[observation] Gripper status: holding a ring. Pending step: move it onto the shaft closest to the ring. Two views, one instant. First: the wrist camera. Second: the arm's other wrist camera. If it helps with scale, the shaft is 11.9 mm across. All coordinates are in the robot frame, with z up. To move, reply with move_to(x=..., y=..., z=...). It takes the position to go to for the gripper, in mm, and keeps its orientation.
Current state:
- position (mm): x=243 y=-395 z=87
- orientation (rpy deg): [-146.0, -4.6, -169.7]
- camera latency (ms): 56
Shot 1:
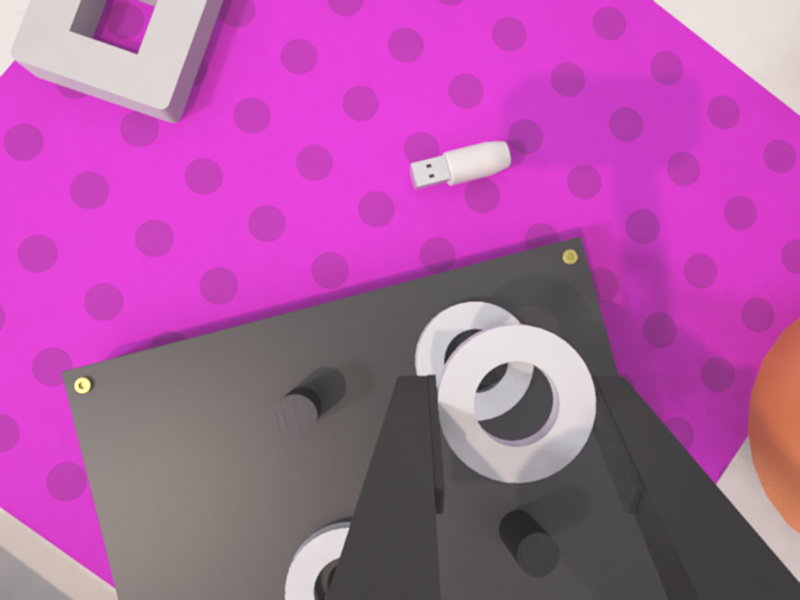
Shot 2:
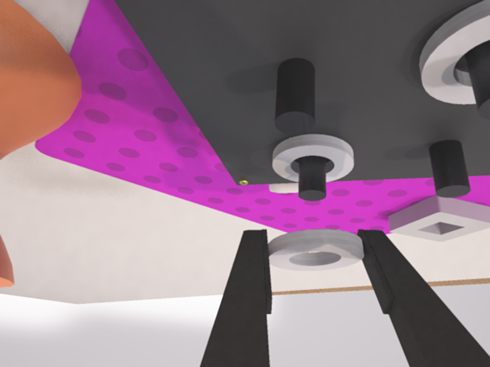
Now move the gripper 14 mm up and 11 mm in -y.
move_to(x=243, y=-406, z=101)
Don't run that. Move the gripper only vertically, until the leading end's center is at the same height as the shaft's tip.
move_to(x=243, y=-395, z=64)
